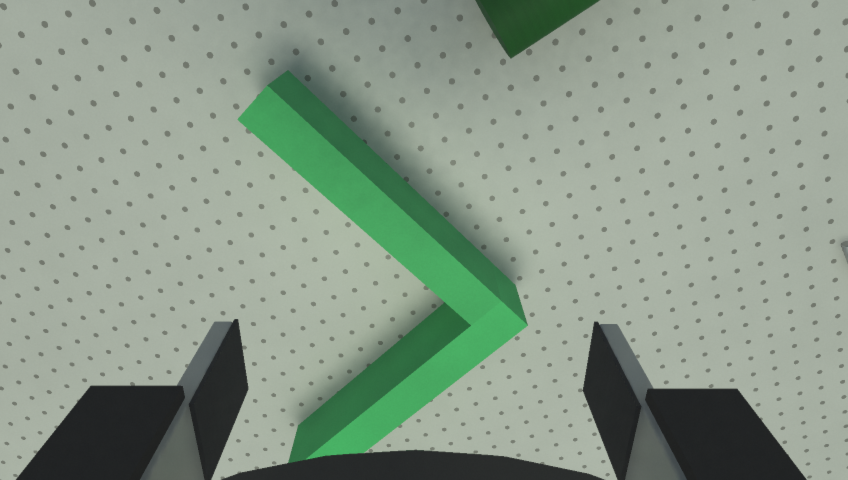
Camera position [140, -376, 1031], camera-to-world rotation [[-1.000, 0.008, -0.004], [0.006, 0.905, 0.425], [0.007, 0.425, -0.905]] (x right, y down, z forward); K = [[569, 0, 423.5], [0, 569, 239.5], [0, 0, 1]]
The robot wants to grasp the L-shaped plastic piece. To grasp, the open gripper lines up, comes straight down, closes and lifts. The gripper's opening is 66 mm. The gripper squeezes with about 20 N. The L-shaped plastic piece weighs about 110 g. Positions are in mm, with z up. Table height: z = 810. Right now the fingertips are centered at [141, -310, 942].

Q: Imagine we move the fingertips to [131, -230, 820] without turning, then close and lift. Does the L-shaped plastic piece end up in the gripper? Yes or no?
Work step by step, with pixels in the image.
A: Open fingertips: [369, 335] and [517, 336]
Their height above the table: 10 mm
Way in: clear.
The fingers overlap it by 22 mm from their tips.
Width at the pads: 36 mm
Once gripped, the pads press on it head-on.
Weight: about 110 g
Center of mass: [391, 304], 31 mm horizontally from the middle of where it's gripped
The pads can hold that.
Answer: Yes

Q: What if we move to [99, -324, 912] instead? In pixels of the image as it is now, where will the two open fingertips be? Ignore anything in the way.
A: [457, 219] and [743, 222]

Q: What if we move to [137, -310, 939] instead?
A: [269, 345] and [605, 347]

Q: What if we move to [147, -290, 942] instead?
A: [231, 432] and [551, 433]

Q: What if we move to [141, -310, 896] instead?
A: [292, 249] and [541, 251]
